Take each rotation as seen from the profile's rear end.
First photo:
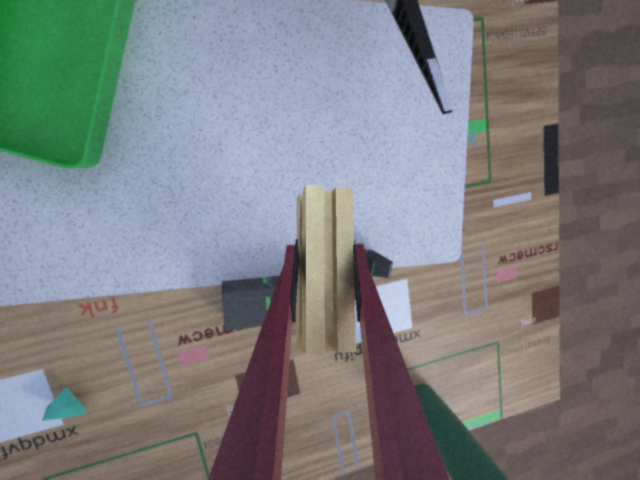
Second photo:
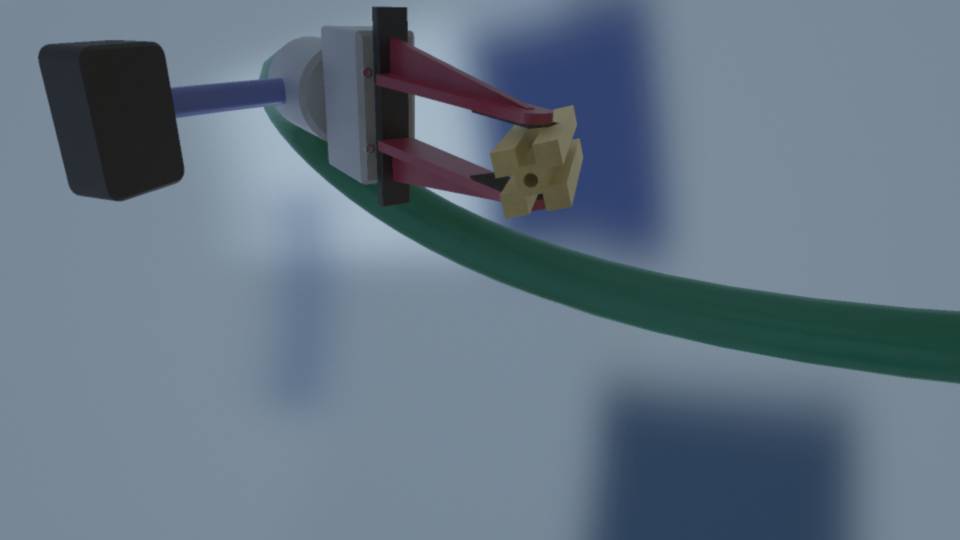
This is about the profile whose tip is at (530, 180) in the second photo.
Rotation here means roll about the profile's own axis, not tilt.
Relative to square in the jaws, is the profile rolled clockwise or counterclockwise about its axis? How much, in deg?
clockwise, 15.7°

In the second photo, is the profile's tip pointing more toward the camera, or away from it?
toward
